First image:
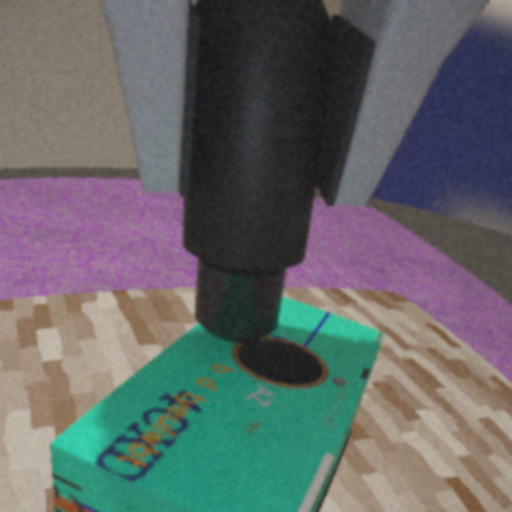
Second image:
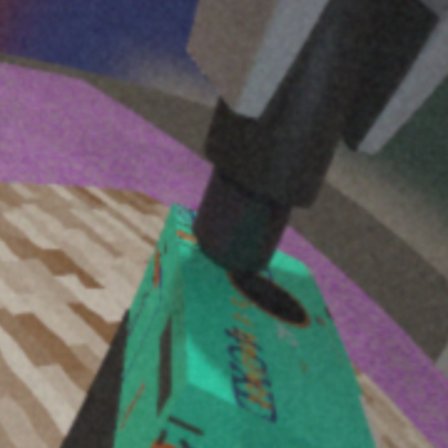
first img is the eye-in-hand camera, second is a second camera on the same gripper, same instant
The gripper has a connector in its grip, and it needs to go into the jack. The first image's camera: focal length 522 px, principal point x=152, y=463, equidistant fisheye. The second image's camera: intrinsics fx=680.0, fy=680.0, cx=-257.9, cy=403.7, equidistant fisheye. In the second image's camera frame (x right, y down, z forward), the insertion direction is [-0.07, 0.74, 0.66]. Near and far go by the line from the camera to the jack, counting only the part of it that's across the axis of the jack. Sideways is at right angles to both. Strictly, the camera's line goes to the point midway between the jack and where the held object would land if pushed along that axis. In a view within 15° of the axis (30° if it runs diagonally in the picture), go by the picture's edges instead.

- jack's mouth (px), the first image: x=280, y=360
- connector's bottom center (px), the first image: x=235, y=327
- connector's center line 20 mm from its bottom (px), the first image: x=247, y=207
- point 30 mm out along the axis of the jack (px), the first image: x=322, y=168
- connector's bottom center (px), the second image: x=225, y=256
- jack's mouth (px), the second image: x=269, y=296
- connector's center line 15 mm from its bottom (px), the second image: x=261, y=167
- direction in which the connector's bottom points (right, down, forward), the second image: [-0.01, 0.71, 0.70]
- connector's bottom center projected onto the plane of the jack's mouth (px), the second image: x=219, y=268
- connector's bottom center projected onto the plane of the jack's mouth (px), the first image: x=233, y=339
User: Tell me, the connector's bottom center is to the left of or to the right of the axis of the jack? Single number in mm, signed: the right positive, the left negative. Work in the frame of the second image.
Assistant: -8.7
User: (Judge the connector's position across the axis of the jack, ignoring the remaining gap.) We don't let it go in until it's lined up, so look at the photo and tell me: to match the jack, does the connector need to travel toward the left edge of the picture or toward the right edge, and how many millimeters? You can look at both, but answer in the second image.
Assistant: Toward the right edge, 8.7 mm
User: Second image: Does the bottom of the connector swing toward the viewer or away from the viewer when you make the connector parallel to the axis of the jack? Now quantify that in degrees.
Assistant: 4.9° toward
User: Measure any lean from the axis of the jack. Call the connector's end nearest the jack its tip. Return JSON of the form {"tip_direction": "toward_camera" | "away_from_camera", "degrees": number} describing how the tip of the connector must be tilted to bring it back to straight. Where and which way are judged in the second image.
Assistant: {"tip_direction": "toward_camera", "degrees": 4.9}
